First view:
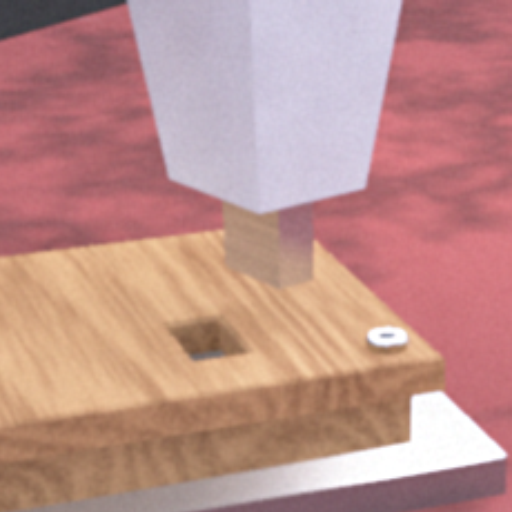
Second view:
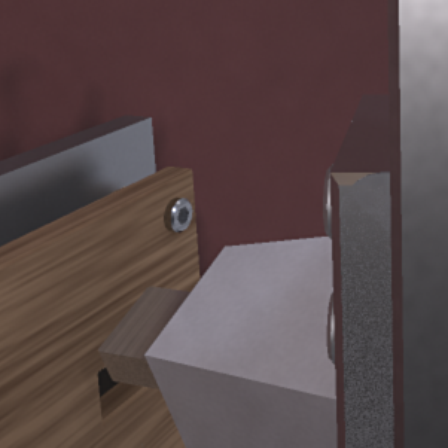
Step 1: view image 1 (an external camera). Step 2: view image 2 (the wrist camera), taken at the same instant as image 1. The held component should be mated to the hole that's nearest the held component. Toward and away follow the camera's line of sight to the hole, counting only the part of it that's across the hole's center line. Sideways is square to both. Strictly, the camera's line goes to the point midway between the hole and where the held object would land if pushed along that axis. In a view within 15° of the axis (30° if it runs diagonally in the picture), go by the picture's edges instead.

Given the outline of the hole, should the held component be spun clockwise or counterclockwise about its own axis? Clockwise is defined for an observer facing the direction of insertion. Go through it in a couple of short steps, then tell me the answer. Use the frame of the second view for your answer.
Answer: Across its tip, its midline runs from (104, 364) to (152, 301)
Matched to the hole, that would run from (101, 351) to (155, 313)
So it's rolled about 20° counterclockwise
Final answer: Clockwise
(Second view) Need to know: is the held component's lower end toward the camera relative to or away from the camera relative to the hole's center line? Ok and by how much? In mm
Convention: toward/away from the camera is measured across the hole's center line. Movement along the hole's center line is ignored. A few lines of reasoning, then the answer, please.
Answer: The second view: tip at (129, 331), hole at (134, 373)
The first view: tip at (269, 274), hole at (207, 337)
Let g be the gap along the axis, d the offset away from the second view's camera, and s the offset downward in the second view
s ≈ -5.1 mm
In the second view it looks -2.2 mm out along the axis: 0.82 g + 0.58 d + 0.01 s = -2.2
In the first view it looks 7.8 mm out along the axis: 0.93 g - 0.34 d + 0.12 s = 7.8
Solving: g = 5.1 mm, d = -10.9 mm
Final answer: Toward, 10.9 mm
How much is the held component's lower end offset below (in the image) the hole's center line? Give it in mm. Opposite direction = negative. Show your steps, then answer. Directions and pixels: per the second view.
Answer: Tip at (129, 331), hole at (134, 373)
Gap along the axis ≈ 5.0 mm
Pushed straight in, it lands at (99, 326)
Its miss has a component of 39.5 px up in the image
Scale that way ≈ 7.71 px/mm
Offset = 39.5 / 7.71 = 5.1 mm
Final answer: -5.1
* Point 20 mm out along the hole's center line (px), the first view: (198, 183)
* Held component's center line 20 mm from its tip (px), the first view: (265, 121)
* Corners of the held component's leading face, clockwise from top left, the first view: (227, 267), (259, 259), (311, 280), (279, 289)
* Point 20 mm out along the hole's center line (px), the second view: (254, 397)
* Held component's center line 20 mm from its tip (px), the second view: (258, 352)
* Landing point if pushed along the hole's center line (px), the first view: (270, 310)
